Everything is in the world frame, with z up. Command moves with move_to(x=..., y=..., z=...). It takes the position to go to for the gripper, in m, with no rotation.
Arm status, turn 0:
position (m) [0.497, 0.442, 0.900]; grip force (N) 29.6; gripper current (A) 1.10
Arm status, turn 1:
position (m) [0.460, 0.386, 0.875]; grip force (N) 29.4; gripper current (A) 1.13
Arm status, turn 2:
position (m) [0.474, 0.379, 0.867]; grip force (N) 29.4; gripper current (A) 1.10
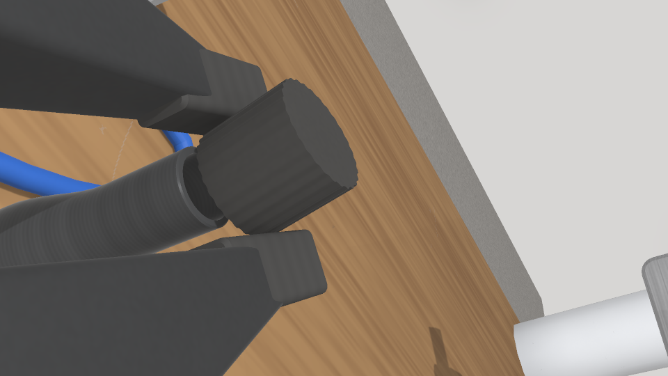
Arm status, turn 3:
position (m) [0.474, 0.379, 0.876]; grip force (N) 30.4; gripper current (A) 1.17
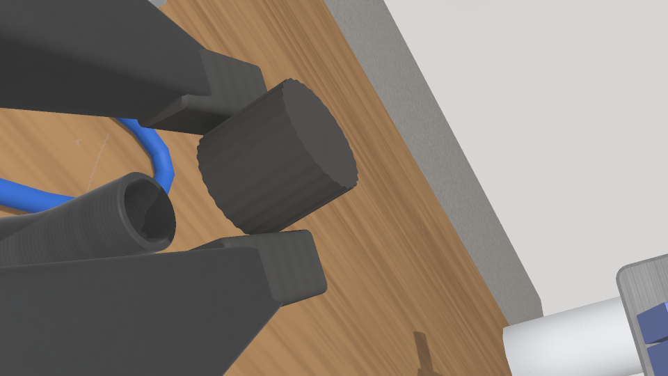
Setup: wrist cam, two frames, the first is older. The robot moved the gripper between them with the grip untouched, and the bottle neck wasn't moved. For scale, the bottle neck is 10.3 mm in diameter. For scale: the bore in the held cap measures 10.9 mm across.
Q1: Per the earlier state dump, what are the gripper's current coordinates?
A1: [0.474, 0.379, 0.876]
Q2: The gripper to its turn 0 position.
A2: move_to(x=0.497, y=0.442, z=0.900)
